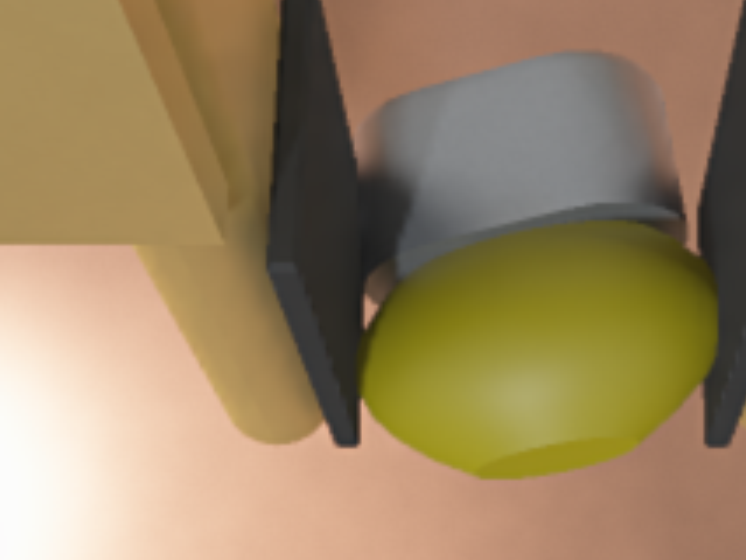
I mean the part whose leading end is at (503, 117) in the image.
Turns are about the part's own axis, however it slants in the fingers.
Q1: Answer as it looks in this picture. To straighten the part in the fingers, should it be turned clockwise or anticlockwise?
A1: Clockwise
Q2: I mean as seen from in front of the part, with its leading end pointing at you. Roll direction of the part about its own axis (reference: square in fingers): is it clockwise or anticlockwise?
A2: Clockwise
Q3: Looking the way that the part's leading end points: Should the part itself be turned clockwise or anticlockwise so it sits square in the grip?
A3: Clockwise
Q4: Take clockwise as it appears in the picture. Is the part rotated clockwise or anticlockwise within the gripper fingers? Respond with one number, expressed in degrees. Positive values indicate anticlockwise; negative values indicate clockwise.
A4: 16
